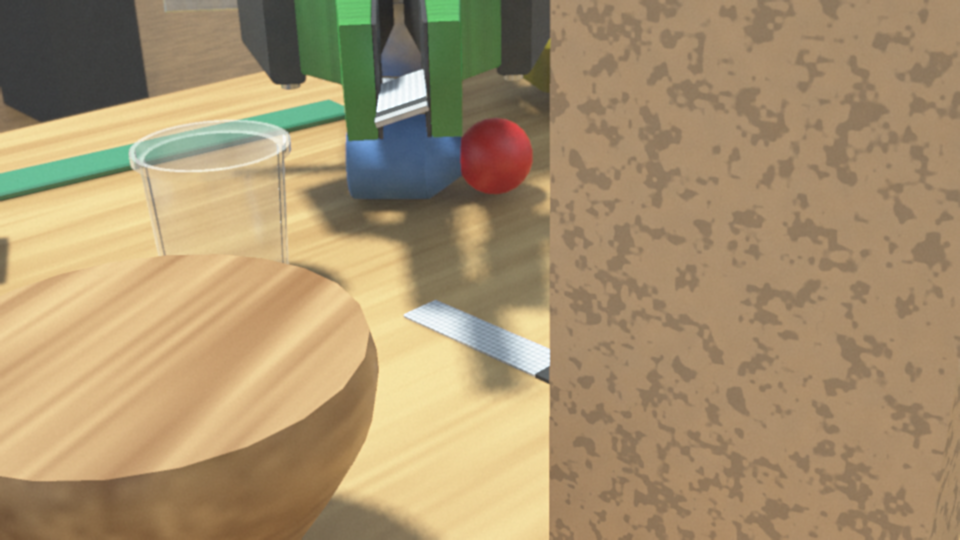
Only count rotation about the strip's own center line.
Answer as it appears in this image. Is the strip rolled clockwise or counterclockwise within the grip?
counterclockwise
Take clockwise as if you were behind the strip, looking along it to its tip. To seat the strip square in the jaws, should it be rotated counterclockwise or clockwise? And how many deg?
counterclockwise, 16 degrees
